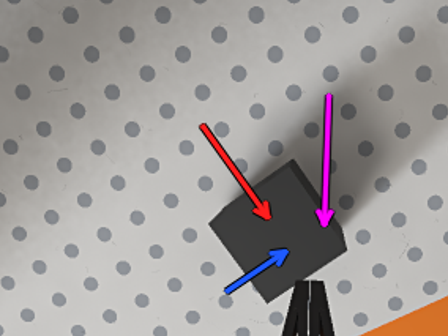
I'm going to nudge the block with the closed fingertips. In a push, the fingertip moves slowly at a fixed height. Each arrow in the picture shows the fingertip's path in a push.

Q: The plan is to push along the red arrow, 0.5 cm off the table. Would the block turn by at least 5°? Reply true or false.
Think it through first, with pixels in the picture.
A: The push goes from [202, 126] to [267, 217].
In the picture, it goes mostly down.
The center of mass is at [281, 226]. Projected to the push's height, it's at [283, 219].
The push's line passes left of the center of mass.
Pushing down, left of the center of mass, turns it counterclockwise.
Answer: true
